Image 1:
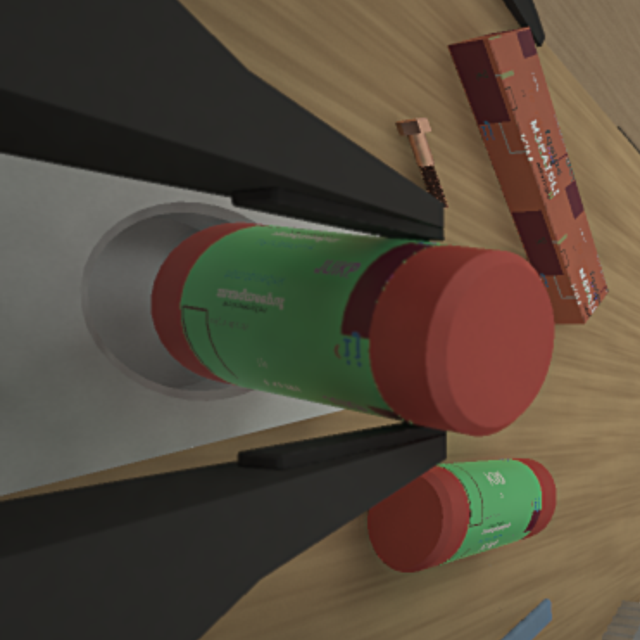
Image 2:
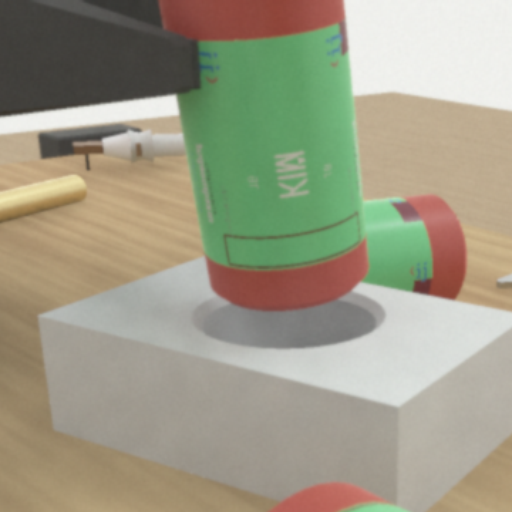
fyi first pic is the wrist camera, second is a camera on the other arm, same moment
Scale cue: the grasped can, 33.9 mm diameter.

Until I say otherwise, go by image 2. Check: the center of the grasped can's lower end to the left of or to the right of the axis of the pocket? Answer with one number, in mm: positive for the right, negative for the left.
0.5

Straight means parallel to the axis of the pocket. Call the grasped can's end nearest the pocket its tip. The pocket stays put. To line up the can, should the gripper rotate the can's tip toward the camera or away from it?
Rotate the tip 5° toward the camera.

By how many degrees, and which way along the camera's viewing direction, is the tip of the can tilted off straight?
5° away from the camera

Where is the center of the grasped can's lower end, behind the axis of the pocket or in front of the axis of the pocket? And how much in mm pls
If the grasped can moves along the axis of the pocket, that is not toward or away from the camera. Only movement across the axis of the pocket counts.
In front, 0.7 mm

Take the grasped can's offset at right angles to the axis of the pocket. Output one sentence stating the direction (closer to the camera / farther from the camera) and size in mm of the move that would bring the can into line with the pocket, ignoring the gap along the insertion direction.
Move it 0.7 mm farther from the camera.

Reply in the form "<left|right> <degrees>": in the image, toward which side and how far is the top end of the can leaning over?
left 6

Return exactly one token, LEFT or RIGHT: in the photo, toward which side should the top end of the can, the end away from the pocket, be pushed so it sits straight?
RIGHT

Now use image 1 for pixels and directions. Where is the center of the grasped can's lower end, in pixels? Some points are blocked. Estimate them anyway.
(243, 303)

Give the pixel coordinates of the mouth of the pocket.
(213, 302)

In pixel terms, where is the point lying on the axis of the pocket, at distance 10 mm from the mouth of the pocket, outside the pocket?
(247, 301)

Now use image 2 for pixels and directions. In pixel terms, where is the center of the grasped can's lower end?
(291, 281)

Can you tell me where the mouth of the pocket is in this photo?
(289, 314)

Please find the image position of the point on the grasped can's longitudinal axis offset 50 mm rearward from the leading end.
(258, 38)

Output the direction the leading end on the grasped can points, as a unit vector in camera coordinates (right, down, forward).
[0.05, 0.86, 0.51]

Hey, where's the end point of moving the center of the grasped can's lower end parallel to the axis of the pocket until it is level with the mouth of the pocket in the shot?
(292, 315)

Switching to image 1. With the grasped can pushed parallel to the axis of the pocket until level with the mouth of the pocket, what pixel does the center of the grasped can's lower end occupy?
(217, 303)

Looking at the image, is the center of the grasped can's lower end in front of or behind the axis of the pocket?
Behind
